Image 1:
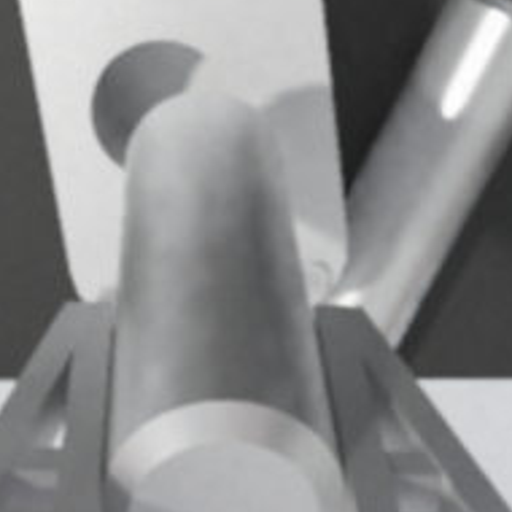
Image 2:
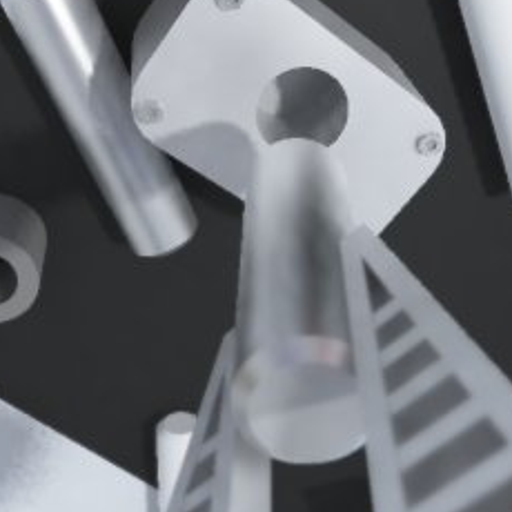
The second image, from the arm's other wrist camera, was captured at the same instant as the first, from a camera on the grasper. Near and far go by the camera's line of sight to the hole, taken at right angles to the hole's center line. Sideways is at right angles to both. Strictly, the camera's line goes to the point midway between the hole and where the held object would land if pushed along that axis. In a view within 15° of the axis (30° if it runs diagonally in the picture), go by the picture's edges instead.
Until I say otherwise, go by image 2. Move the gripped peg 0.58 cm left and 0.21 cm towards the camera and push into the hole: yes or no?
No. That move goes the wrong way. Tilt the gripped peg's rear end 5.8° right and 5.9° away from the camera, pivoting on its tip. Move the gripped peg 0.58 cm right and 0.21 cm towards the camera. Then slide it straight in.
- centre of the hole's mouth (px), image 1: [161, 111]
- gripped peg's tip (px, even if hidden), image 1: [203, 158]
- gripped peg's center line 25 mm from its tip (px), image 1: [208, 254]
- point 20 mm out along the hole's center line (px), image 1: [151, 149]
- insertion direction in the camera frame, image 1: [0.06, -0.36, 0.93]
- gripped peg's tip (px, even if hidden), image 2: [296, 181]
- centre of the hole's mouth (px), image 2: [302, 113]
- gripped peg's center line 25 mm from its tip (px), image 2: [299, 242]
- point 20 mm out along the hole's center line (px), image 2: [320, 153]
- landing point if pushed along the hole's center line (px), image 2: [279, 133]
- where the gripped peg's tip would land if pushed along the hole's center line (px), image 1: [208, 115]
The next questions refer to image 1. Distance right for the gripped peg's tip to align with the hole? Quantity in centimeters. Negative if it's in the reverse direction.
-0.62
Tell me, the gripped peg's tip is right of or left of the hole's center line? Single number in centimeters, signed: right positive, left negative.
+0.62
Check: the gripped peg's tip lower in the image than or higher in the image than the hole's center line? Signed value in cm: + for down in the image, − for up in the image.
+0.04
